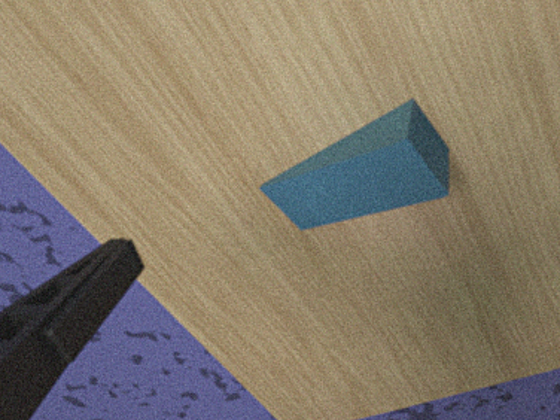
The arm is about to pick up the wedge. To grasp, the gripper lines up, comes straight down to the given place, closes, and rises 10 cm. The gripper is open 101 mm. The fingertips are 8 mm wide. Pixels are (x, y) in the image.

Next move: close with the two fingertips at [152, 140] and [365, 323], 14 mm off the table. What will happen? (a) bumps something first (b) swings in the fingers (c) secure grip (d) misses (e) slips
d
